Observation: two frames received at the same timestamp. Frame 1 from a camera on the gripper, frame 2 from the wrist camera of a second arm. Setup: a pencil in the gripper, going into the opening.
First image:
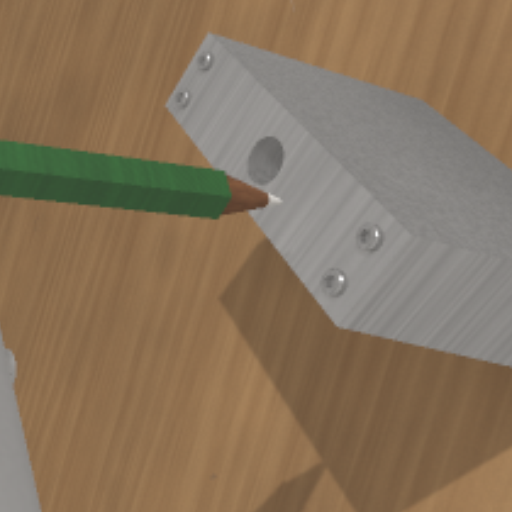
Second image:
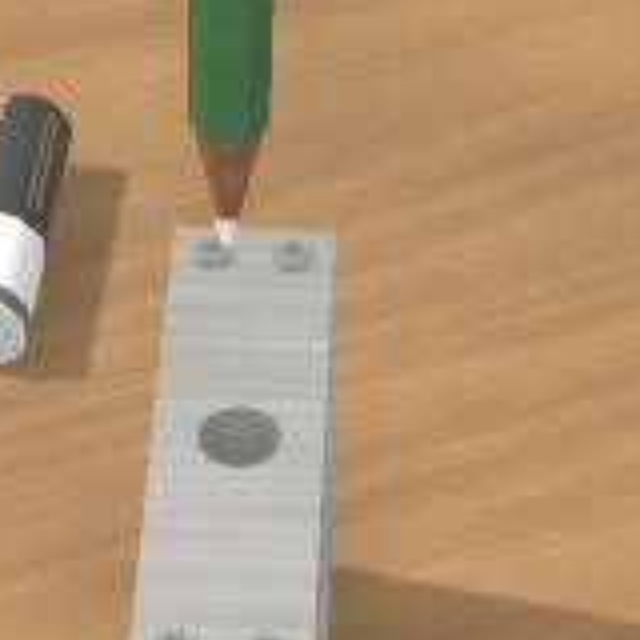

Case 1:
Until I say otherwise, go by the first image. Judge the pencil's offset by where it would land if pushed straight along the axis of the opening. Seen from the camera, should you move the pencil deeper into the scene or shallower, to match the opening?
Deeper
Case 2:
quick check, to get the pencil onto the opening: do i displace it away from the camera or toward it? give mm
away from the camera, 20 mm
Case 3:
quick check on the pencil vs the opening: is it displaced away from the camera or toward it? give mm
toward the camera, 20 mm
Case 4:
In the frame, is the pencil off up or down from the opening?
down
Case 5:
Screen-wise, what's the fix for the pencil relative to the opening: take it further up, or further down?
Take it further up on the screen.
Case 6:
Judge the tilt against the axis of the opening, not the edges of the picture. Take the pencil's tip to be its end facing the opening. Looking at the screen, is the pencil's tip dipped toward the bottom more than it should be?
No
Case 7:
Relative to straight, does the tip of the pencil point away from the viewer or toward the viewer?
away
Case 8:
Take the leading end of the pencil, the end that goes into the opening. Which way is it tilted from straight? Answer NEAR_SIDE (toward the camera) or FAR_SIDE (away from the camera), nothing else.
FAR_SIDE
